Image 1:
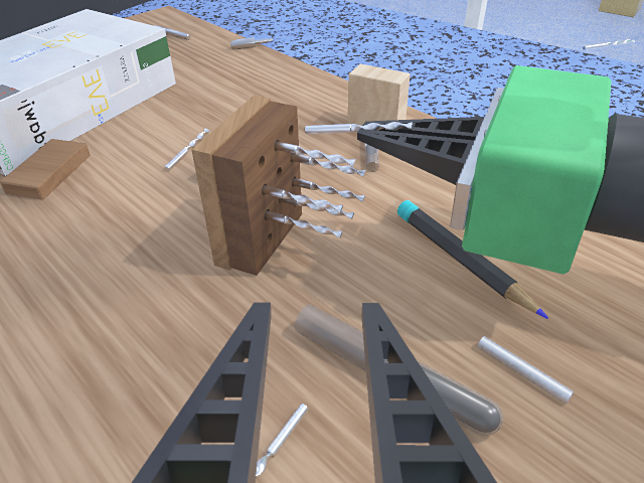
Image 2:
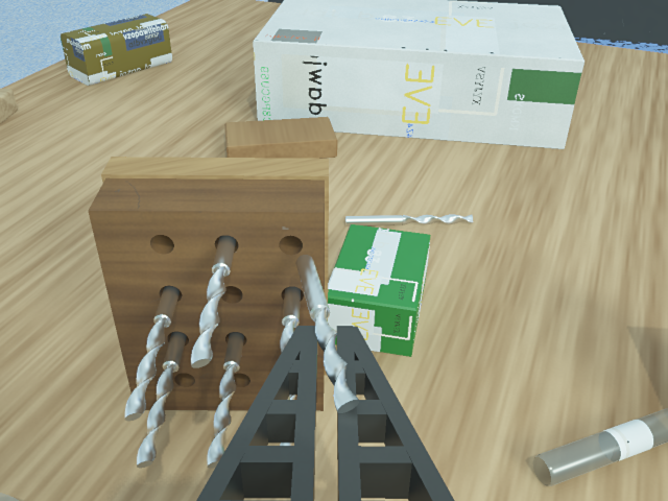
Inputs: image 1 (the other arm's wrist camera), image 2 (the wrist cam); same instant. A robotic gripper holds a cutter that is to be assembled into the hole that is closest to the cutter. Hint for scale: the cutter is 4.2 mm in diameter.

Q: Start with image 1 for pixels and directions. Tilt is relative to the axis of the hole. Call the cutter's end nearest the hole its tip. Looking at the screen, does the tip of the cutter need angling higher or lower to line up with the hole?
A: Higher
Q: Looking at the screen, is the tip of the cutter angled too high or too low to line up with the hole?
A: Too low
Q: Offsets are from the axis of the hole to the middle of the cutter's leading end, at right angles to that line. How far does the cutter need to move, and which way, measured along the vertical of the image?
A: 1.8 mm toward the bottom
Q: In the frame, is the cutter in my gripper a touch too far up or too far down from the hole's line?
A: up
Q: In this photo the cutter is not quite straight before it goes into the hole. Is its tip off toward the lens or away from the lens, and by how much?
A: Toward the lens, 3°
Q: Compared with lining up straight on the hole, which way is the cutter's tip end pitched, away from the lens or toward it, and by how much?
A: Toward the lens, 3°
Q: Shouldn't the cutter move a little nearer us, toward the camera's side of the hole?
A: Yes
